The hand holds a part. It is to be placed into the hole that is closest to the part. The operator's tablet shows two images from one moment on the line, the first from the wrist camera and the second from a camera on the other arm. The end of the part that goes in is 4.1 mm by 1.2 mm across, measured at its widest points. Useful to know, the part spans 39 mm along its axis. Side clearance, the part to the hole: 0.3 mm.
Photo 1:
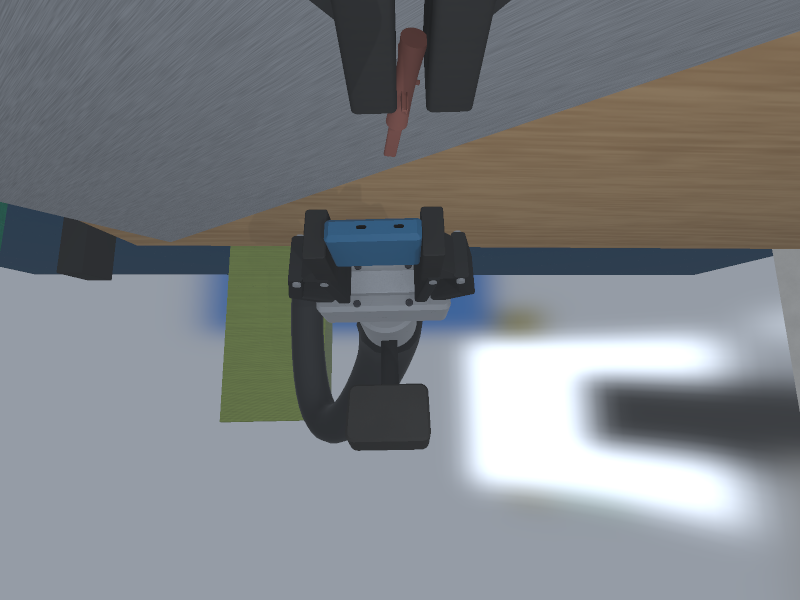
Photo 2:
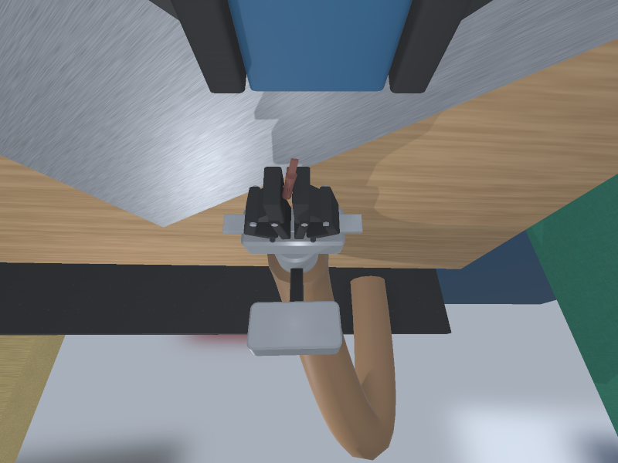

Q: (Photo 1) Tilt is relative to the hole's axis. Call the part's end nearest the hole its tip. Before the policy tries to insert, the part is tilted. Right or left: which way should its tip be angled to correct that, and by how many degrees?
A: Right, 10.6 degrees
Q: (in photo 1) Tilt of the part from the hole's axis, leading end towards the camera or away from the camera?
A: Away
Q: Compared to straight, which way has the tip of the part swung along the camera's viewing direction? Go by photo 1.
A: Away from the camera
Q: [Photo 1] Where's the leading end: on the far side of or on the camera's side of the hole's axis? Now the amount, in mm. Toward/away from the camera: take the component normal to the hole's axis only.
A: Camera's side, 0.7 mm
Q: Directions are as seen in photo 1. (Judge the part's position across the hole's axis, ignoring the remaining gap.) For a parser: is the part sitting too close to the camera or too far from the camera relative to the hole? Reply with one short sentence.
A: It is too close to the camera.
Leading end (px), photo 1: [389, 154]
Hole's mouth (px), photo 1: [398, 226]
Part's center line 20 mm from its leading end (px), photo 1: [400, 105]
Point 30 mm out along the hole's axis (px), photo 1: [397, 183]
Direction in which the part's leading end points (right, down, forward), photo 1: [-0.17, 0.26, 0.95]
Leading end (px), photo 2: [294, 159]
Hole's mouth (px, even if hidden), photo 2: [282, 82]
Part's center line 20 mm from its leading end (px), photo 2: [290, 180]
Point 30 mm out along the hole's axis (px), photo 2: [288, 138]
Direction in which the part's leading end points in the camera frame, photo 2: [0.18, -0.35, -0.92]
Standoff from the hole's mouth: 46.0 mm
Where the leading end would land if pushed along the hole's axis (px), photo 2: [288, 84]
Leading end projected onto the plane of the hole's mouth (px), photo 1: [394, 227]
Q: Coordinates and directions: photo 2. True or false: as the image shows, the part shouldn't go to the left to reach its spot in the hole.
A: False
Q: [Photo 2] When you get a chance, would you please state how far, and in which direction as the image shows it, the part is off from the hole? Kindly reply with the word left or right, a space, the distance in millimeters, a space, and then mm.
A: right 1.9 mm
